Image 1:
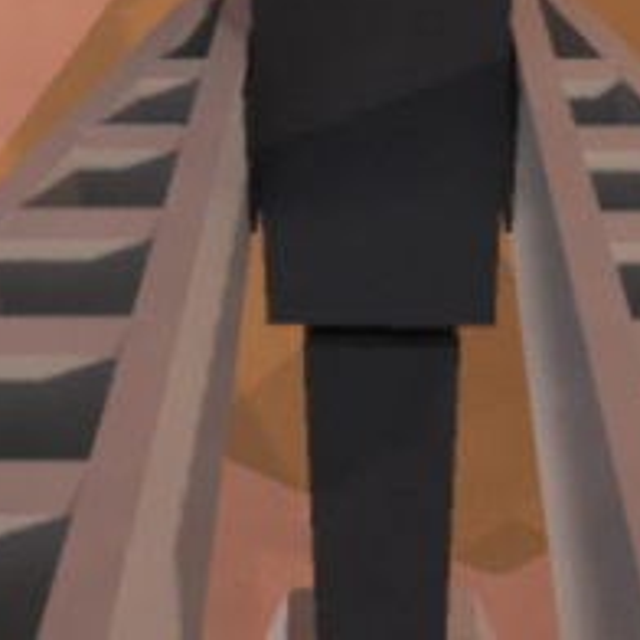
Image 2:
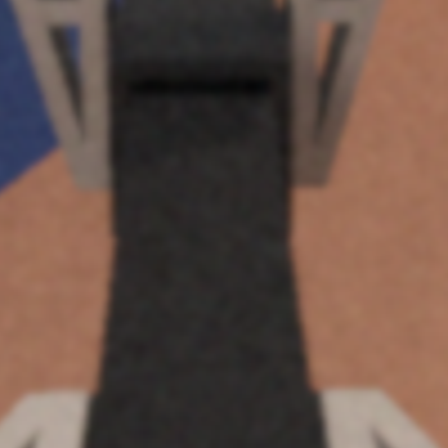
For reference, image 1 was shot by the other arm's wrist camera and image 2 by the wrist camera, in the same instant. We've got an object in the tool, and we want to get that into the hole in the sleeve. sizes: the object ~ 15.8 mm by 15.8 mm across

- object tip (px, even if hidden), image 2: [201, 160]
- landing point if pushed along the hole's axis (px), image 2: [201, 150]
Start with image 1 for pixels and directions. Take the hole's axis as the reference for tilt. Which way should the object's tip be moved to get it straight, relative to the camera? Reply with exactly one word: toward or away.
away
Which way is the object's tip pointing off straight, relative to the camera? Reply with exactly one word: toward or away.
toward
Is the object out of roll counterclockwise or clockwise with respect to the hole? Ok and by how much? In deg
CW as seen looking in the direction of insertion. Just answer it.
0°
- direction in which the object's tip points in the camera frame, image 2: [-0.02, -0.40, 0.92]
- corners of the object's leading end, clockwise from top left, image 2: [136, 101], [264, 99], [264, 218], [139, 220]
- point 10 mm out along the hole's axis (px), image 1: [381, 320]
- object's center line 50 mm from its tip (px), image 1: [381, 562]
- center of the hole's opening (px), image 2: [200, 148]
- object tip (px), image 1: [381, 279]
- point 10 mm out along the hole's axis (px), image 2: [201, 171]
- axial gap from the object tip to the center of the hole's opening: 0.46 cm
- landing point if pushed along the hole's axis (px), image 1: [381, 245]
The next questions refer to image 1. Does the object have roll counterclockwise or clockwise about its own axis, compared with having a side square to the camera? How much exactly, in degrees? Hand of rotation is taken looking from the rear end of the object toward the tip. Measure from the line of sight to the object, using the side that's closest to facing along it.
0°
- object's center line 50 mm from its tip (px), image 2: [203, 355]
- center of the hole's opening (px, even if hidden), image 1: [381, 247]
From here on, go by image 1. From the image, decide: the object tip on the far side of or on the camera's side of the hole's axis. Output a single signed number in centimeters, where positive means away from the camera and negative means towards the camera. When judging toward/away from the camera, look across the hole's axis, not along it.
+0.03
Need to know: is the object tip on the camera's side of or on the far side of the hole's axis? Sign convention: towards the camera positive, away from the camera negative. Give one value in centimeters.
-0.03
